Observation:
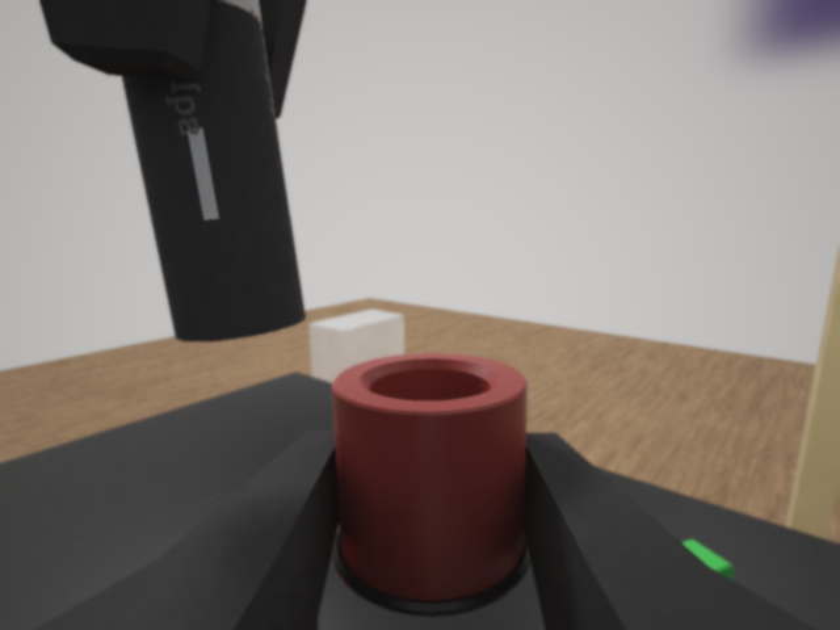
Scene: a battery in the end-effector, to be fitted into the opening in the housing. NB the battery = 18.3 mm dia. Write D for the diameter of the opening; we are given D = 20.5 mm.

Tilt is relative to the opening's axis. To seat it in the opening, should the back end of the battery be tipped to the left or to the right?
right
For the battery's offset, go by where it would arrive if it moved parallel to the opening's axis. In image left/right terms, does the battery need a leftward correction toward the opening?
No
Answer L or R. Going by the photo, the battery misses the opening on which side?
L
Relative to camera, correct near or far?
Far
